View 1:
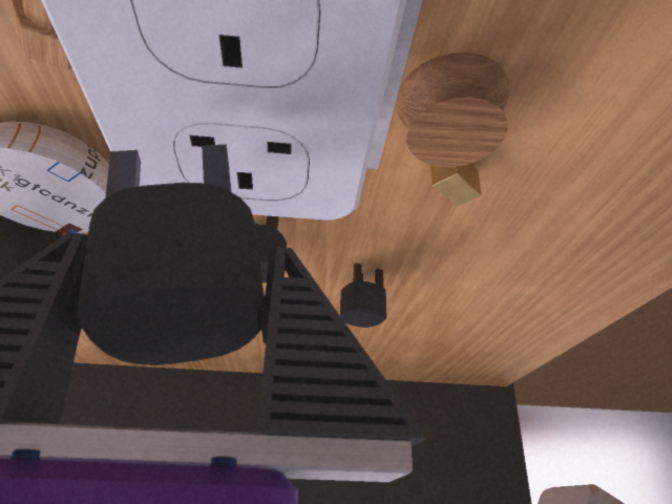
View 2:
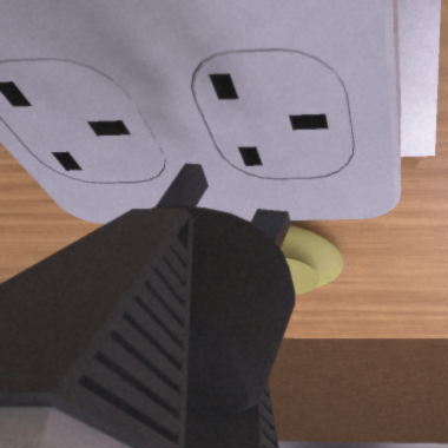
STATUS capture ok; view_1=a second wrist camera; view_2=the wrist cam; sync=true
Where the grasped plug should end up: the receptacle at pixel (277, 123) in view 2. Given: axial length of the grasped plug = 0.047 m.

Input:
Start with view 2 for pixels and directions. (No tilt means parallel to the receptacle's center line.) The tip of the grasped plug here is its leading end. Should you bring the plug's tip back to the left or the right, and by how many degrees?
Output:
The left, 12°
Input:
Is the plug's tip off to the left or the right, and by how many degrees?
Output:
The right, 12°
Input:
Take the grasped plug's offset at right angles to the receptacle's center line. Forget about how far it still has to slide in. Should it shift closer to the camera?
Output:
Yes
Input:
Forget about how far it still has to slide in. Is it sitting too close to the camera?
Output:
No
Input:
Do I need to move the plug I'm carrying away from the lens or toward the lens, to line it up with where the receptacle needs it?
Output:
I need to move it toward the lens.
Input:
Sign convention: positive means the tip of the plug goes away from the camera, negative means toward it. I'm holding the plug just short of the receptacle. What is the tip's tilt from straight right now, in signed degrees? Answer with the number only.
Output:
8
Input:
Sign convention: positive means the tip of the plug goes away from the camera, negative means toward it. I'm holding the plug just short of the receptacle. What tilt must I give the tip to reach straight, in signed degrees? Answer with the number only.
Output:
-8
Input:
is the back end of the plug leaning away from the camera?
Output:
no
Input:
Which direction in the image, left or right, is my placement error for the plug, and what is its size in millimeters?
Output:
Left, 3.8 mm
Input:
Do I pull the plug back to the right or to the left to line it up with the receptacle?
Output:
right
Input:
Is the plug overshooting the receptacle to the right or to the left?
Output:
left
